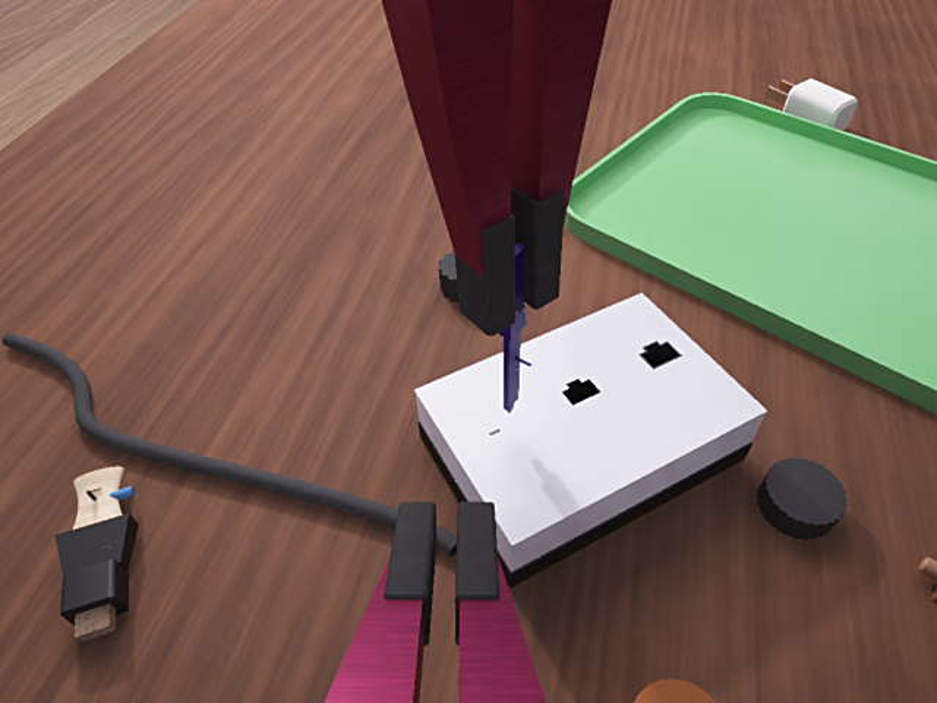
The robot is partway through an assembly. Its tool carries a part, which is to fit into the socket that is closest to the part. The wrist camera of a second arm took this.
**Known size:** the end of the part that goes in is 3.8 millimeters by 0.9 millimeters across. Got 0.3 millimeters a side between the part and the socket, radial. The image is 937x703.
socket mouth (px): [494, 432]
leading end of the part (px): [510, 411]
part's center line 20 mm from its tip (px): [511, 372]
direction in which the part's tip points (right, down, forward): [0.03, 0.66, 0.75]
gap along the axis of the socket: 9 mm
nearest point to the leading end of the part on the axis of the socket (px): [494, 417]
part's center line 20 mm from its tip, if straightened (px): [511, 372]
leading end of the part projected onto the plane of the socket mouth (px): [510, 426]
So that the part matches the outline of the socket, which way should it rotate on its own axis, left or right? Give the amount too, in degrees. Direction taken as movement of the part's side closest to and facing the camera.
Can't tell exactly from this view: probably between 44.0° left and 6.0° left. A closer look or another angle would help.
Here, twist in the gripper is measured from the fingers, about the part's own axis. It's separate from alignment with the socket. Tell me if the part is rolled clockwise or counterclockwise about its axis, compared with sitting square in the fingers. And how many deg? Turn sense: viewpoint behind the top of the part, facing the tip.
Can't tell exactly from this view: somewhere between 15.0° clockwise and 23.0° counterclockwise. I'd look again from closer, or from another side.
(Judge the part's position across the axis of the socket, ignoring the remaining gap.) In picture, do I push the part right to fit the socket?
No
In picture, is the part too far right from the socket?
Yes
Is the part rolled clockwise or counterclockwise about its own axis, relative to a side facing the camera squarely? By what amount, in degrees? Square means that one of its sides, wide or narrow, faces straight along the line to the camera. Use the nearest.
Can't tell exactly from this view: somewhere between 63.0° clockwise and 25.0° clockwise. I'd look again from closer, or from another side.
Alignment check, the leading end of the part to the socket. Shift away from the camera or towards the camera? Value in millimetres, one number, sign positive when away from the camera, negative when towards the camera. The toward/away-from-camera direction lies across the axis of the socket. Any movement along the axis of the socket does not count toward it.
-3
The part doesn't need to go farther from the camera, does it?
No, it doesn't.
